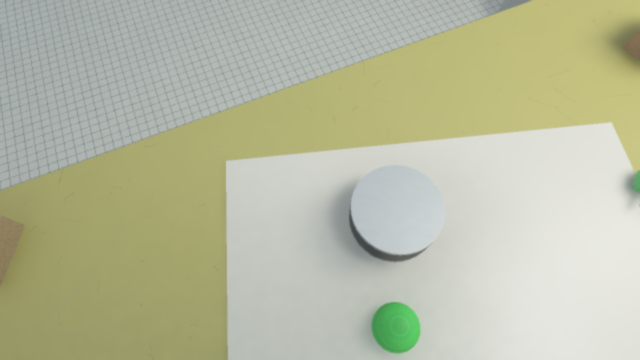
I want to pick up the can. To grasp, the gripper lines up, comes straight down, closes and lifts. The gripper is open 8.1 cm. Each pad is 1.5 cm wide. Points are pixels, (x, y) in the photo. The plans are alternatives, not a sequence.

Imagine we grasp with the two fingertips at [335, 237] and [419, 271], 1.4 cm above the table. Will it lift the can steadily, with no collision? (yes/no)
no

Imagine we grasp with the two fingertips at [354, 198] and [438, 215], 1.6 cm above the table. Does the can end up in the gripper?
No.
